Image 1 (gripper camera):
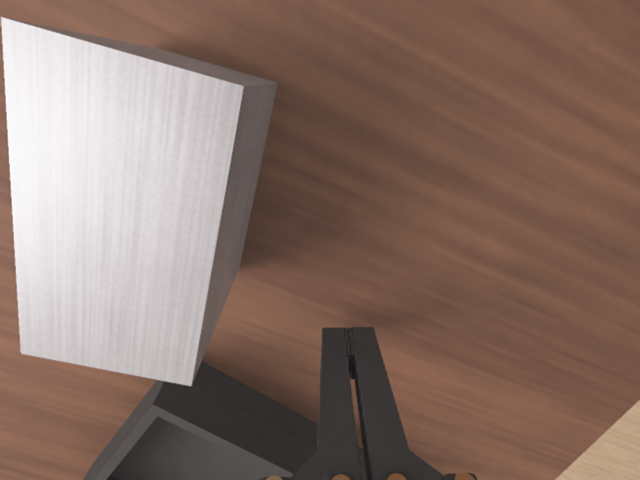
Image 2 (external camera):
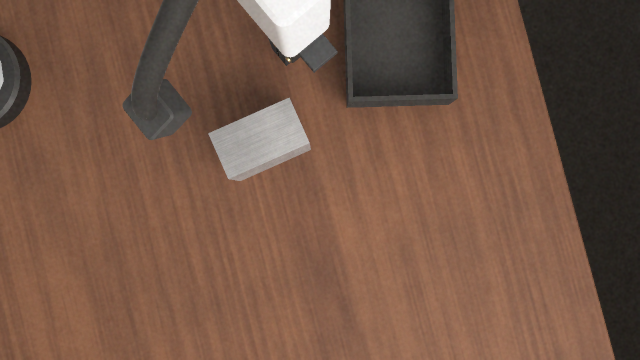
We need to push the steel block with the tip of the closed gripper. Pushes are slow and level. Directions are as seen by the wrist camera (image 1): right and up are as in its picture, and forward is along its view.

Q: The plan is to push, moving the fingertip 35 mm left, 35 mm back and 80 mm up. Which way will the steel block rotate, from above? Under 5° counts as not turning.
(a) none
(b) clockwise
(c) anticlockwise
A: c

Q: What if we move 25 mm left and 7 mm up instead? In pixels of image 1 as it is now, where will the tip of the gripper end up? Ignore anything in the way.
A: [283, 322]

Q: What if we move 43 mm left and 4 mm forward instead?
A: [237, 336]

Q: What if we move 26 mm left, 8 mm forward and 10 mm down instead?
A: [281, 358]

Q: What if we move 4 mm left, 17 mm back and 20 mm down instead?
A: [339, 413]

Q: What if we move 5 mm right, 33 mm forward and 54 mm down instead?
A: [352, 436]

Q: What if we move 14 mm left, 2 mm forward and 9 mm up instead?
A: [310, 315]
